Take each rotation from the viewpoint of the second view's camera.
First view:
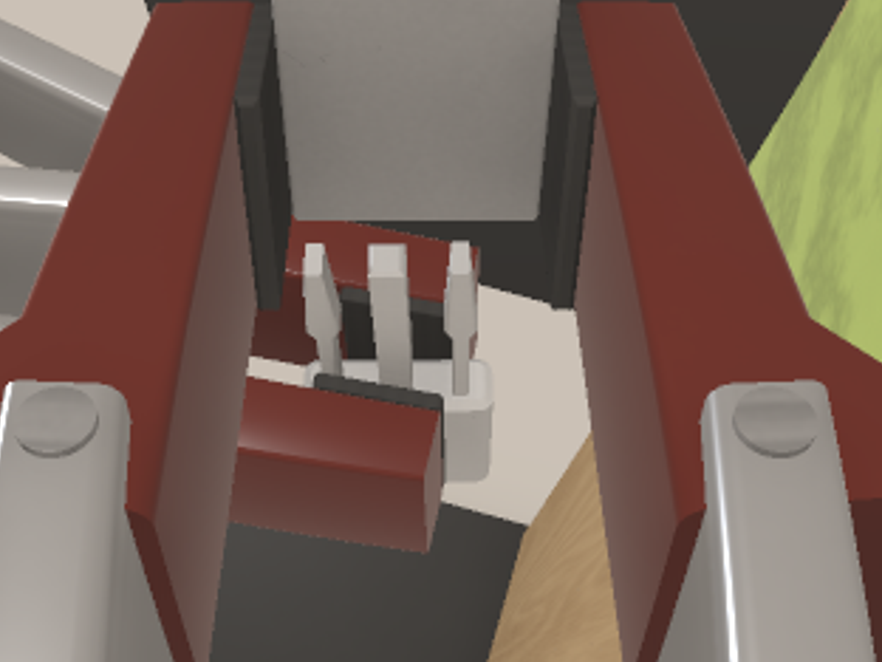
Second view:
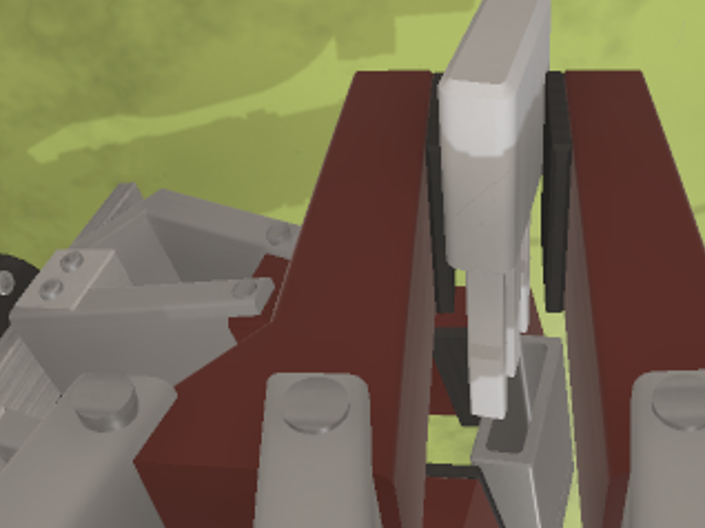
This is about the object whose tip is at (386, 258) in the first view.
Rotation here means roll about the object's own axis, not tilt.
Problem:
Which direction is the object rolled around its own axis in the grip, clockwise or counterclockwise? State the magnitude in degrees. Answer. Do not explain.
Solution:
11.9 degrees clockwise
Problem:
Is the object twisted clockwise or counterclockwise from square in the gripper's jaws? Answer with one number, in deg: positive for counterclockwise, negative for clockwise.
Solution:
-11.9
